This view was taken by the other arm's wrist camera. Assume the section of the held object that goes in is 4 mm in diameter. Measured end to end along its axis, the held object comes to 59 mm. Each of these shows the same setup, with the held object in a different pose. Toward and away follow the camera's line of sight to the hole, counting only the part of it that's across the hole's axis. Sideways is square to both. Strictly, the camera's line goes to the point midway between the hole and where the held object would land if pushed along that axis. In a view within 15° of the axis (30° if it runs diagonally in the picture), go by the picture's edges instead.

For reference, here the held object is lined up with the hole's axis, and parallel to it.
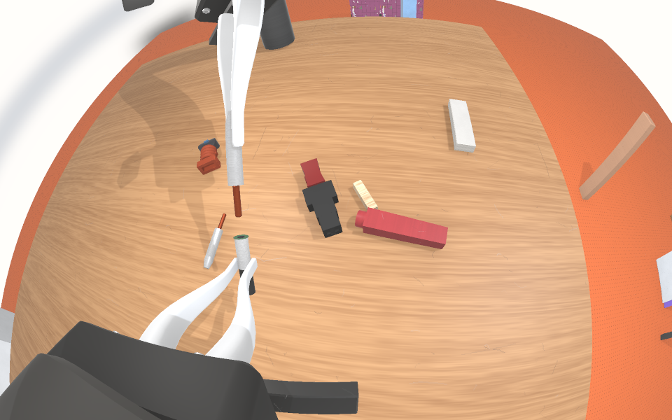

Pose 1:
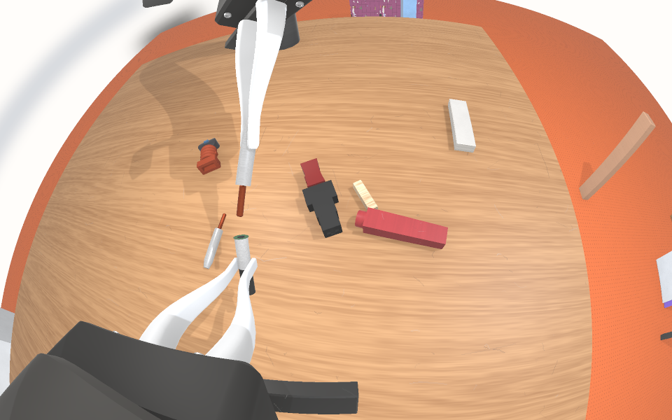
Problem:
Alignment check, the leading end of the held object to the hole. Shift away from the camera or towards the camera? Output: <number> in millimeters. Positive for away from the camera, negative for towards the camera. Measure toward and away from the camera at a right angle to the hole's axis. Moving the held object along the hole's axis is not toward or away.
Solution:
-3

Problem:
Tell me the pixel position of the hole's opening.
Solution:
[241, 237]

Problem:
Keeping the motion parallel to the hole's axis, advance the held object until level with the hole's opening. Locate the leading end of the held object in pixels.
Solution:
[241, 235]

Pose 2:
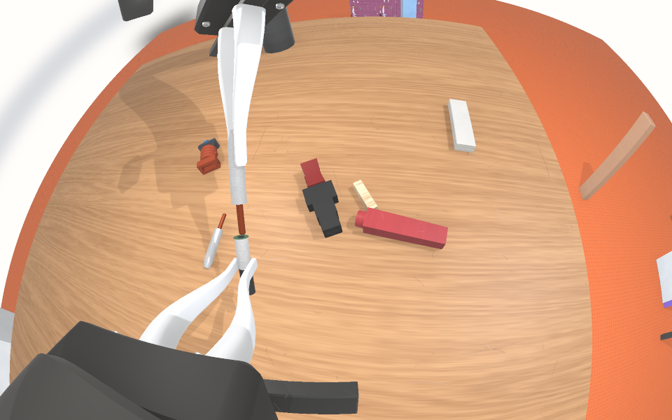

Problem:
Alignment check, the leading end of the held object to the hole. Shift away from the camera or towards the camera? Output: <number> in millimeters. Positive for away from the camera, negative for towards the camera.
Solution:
0

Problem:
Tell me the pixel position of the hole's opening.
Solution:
[241, 237]

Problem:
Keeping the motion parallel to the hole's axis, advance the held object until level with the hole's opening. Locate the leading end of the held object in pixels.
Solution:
[242, 236]

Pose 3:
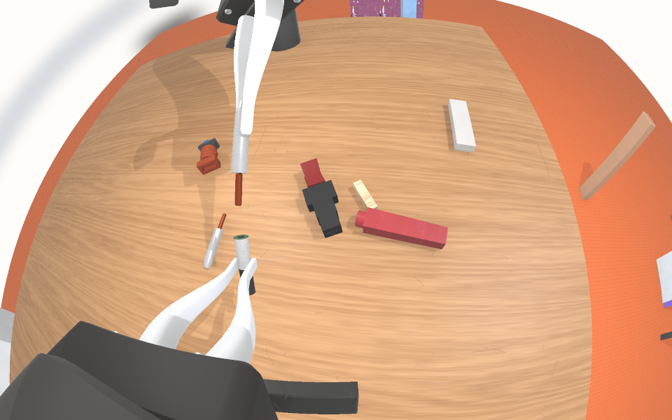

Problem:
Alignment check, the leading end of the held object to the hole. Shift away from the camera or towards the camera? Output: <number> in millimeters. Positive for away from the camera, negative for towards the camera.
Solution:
1

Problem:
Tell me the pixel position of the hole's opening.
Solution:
[241, 237]

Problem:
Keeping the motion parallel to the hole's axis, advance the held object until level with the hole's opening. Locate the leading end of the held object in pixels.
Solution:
[241, 237]

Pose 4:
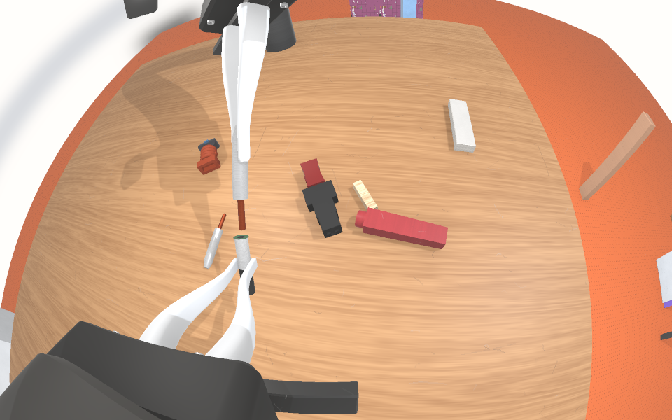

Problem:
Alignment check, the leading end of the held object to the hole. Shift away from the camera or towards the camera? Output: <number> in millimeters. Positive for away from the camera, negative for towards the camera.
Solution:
-1

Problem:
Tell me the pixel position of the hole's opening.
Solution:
[241, 237]

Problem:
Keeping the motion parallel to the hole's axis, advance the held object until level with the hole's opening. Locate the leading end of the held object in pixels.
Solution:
[243, 236]

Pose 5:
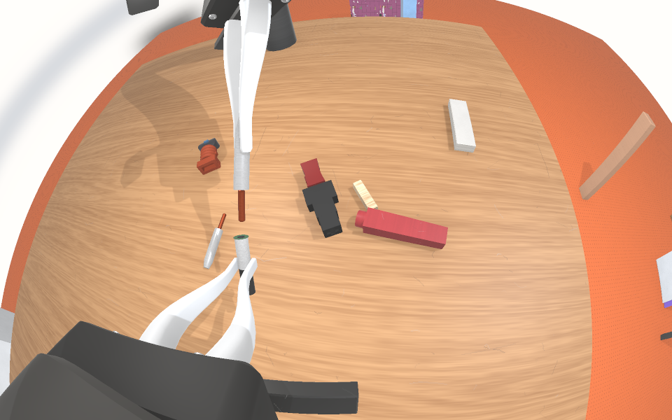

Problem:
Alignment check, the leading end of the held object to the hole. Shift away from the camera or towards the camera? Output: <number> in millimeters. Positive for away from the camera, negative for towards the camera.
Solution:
0

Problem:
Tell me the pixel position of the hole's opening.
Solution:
[241, 237]

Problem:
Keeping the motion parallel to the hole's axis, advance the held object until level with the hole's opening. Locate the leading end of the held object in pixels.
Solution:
[243, 236]

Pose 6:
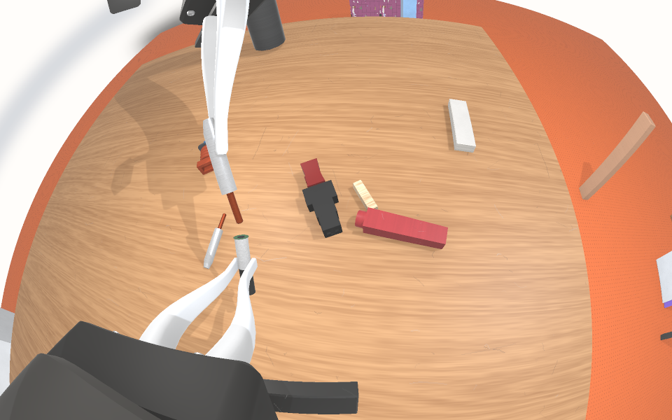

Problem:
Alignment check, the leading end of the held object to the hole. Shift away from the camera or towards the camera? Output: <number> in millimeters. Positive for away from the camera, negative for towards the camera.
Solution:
4

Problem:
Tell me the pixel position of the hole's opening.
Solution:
[241, 237]

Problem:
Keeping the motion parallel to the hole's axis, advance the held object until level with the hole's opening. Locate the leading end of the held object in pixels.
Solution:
[242, 239]

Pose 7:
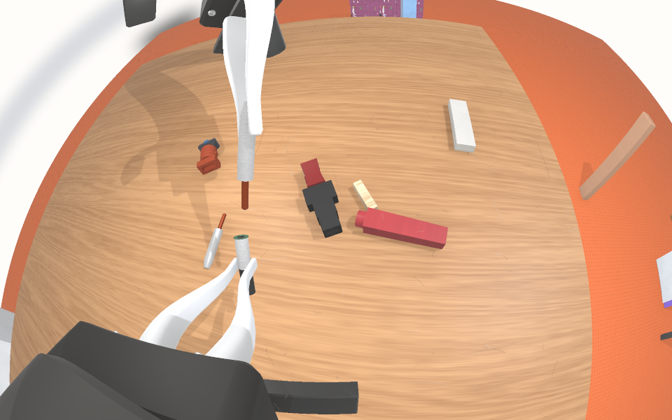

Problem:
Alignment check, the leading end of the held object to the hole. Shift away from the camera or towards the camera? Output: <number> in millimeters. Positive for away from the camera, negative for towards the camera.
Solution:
-1

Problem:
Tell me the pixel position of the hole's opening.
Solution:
[241, 237]

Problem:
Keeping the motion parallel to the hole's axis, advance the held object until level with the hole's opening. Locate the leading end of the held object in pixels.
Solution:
[247, 235]
